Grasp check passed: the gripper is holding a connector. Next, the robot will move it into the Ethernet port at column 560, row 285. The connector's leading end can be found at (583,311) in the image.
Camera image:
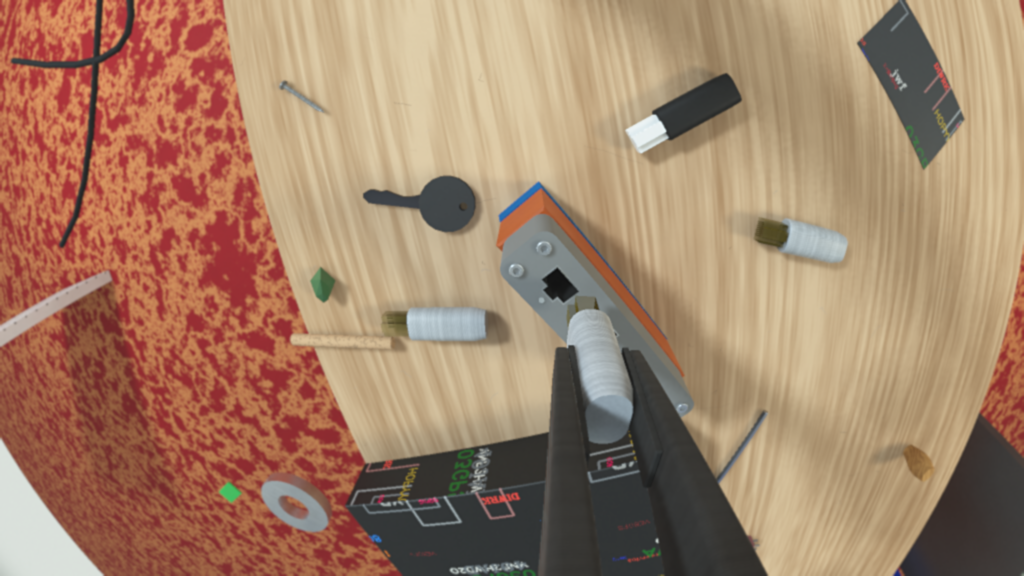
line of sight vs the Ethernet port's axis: 25 degrees
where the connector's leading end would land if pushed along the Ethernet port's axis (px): (580,298)
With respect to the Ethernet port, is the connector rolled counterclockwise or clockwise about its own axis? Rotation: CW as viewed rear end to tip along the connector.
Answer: clockwise
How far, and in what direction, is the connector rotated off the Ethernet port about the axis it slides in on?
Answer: 44 degrees clockwise
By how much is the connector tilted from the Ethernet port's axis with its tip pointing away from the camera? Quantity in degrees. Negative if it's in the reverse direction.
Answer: 1
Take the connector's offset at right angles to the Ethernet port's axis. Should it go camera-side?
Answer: Yes.
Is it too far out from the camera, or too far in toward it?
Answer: Too far out from the camera, 6.3 mm.
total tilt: 1 degree
